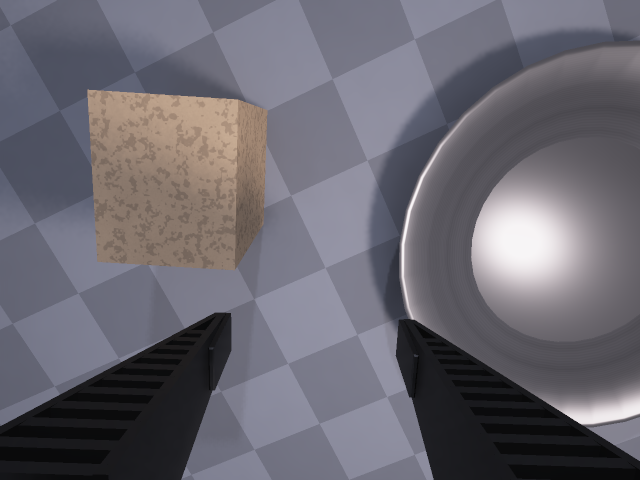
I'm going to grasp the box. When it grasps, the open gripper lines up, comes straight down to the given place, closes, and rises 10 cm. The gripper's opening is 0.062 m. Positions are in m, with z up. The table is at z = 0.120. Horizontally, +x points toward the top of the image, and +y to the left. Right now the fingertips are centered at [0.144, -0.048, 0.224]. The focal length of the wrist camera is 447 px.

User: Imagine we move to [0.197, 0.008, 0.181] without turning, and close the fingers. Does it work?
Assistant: Yes

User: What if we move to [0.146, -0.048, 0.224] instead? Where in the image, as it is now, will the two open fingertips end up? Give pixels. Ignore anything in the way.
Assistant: [231, 327] and [397, 333]

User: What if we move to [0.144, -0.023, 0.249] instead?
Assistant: [136, 365] and [330, 372]

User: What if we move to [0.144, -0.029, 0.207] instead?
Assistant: [192, 311] and [342, 317]

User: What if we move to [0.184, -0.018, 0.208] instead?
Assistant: [157, 217] and [317, 223]
